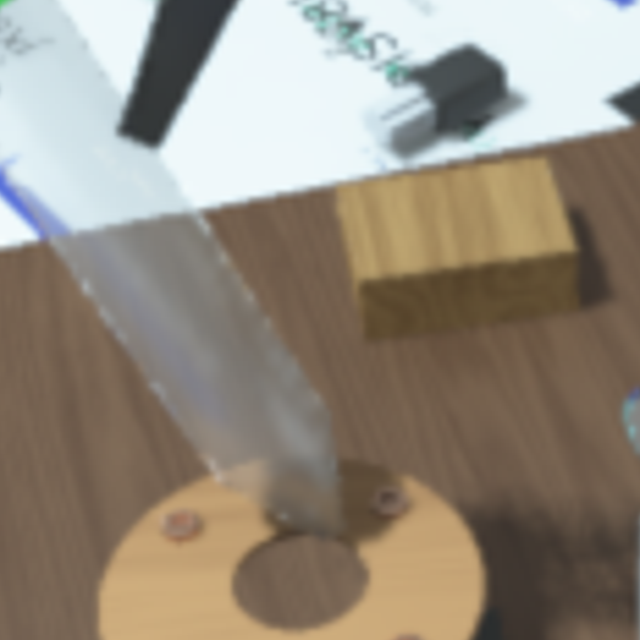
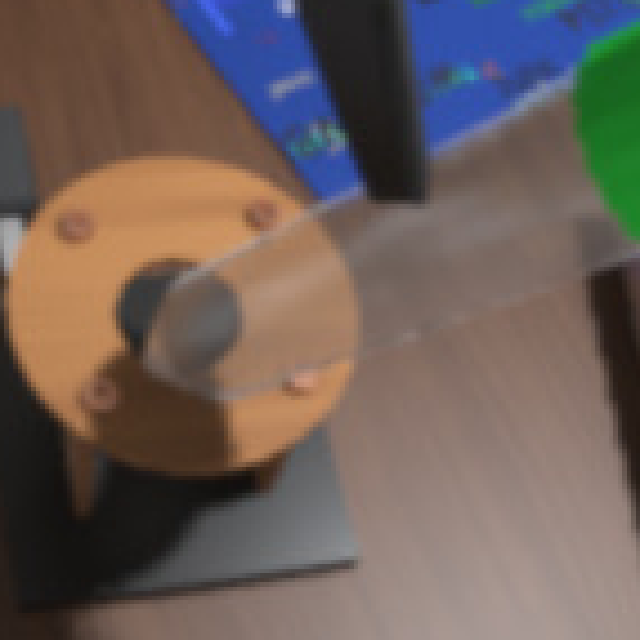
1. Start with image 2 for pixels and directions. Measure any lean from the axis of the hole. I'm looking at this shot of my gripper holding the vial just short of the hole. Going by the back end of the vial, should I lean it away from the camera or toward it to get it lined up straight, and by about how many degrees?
Away from the camera, 7°
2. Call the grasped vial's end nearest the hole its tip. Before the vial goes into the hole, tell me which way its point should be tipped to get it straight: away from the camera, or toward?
Toward
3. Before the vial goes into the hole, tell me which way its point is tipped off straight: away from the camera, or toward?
Away
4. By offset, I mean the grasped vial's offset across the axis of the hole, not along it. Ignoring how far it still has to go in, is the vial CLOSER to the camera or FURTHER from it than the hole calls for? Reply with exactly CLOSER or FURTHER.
CLOSER
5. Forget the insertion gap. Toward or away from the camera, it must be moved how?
Away from the camera
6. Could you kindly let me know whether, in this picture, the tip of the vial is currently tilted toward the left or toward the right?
The tip is tilted toward the left.
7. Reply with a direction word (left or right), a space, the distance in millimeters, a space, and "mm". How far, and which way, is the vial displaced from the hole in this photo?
left 2.4 mm
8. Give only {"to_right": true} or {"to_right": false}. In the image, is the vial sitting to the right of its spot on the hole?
{"to_right": false}
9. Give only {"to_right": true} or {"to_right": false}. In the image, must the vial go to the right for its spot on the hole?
{"to_right": true}
